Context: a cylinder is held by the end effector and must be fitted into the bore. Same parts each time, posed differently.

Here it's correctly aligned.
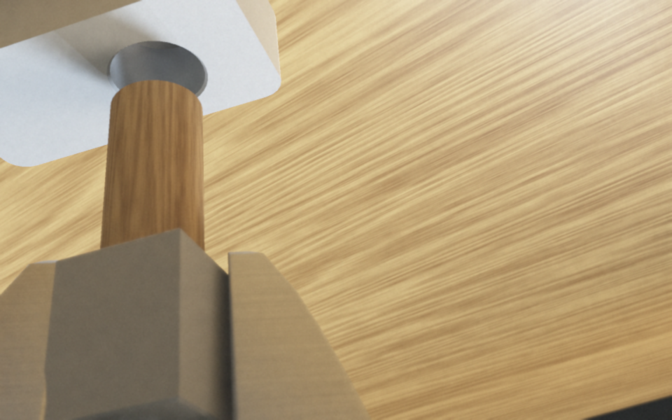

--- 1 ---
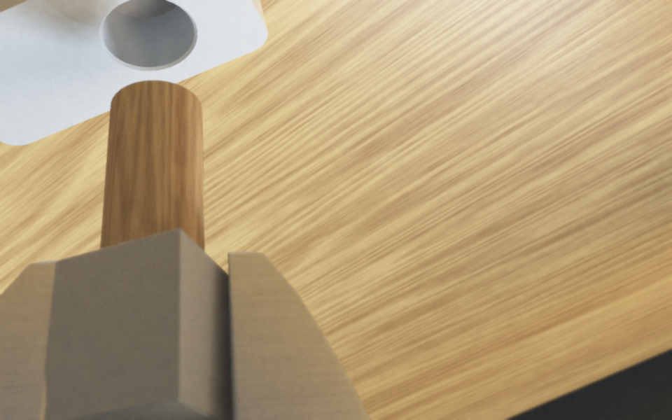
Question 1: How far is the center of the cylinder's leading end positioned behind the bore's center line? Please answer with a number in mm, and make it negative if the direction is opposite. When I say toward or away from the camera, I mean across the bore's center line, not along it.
+2.2
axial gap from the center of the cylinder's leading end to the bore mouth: 19.9 mm

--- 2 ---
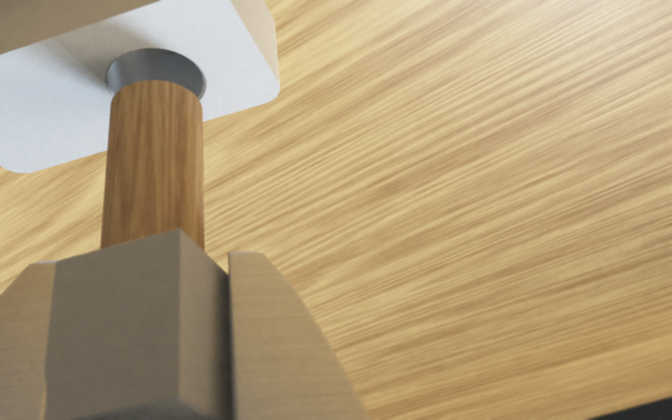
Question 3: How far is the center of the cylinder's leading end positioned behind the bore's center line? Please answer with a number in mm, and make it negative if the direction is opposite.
0.0
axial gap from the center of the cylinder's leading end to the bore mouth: 7.3 mm

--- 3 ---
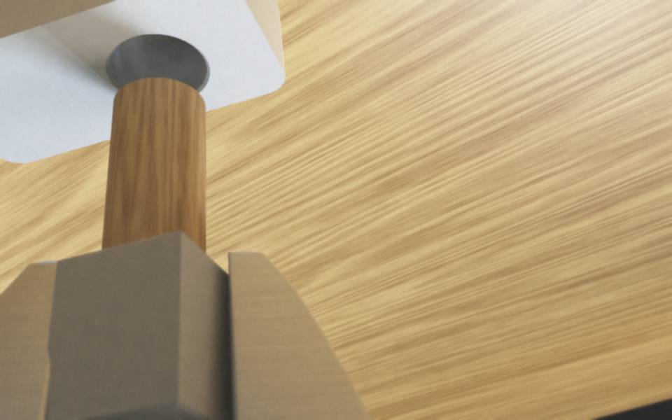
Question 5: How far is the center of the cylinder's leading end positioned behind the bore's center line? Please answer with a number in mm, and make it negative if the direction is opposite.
+3.3
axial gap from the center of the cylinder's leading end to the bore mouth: 6.8 mm

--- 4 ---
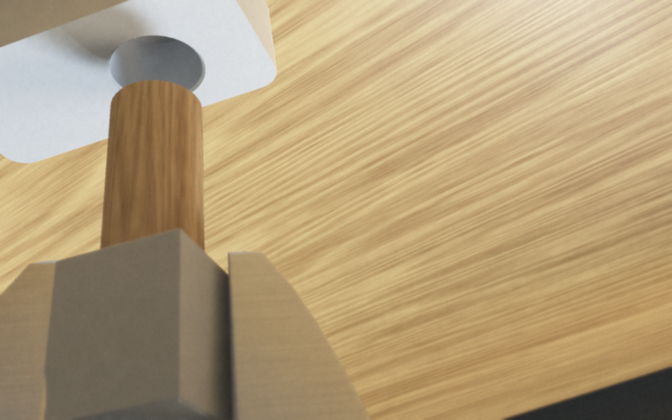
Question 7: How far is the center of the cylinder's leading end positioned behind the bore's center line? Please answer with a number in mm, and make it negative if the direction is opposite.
-2.1
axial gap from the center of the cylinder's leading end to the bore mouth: 12.9 mm

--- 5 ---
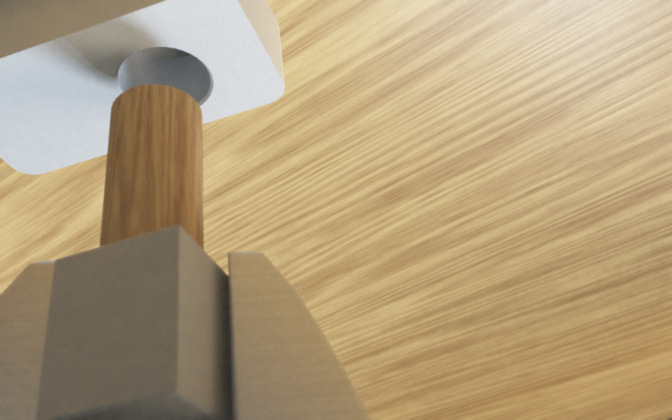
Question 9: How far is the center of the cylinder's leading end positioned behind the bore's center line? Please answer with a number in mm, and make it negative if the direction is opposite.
-1.3
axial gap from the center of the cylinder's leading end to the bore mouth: 10.8 mm

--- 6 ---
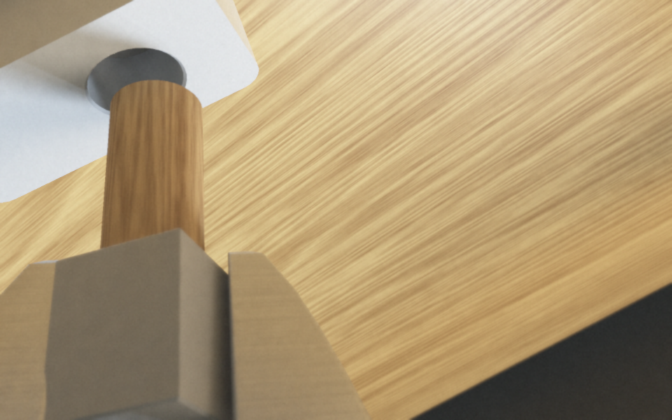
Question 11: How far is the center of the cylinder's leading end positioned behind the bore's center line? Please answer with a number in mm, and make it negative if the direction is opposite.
+1.3
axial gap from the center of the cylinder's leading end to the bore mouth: 6.8 mm

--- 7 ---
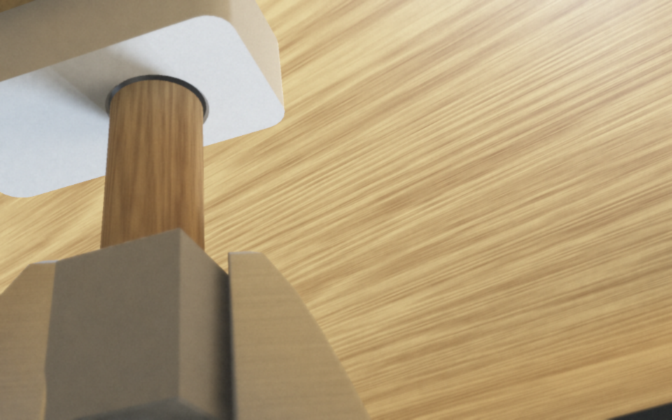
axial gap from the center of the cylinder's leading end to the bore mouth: 0.4 mm
